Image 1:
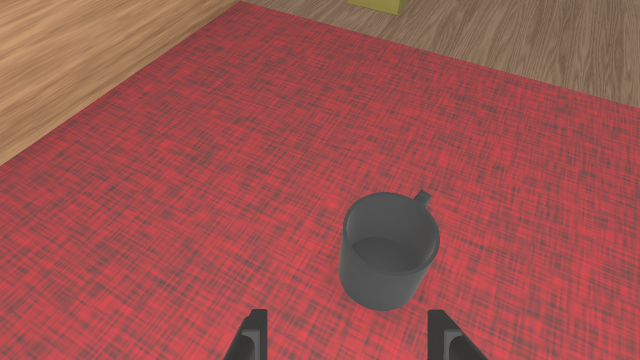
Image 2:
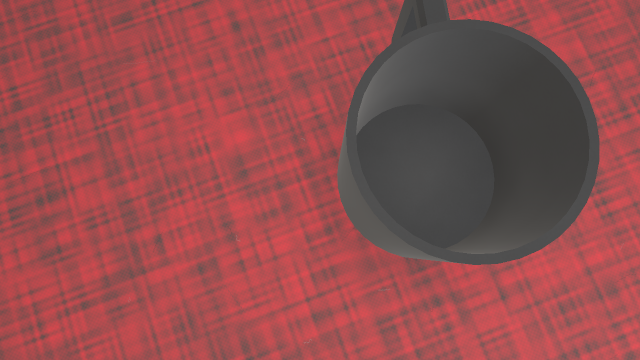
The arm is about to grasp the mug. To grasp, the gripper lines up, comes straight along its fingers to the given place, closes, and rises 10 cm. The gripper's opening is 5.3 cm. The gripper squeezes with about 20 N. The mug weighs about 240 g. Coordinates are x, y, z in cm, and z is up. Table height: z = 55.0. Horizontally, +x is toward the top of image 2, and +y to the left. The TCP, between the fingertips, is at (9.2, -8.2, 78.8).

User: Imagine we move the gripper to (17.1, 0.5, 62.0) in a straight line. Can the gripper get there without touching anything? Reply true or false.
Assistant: false
